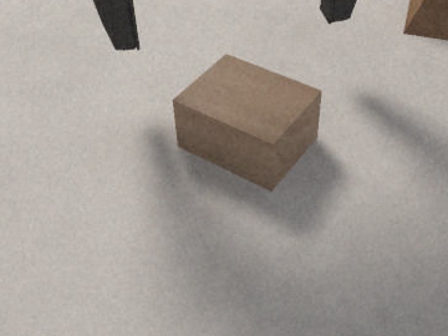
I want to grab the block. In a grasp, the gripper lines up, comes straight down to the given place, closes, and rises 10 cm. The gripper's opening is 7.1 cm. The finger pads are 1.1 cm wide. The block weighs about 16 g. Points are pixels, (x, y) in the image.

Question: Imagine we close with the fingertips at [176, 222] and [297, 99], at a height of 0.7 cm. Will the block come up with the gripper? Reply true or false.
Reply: true
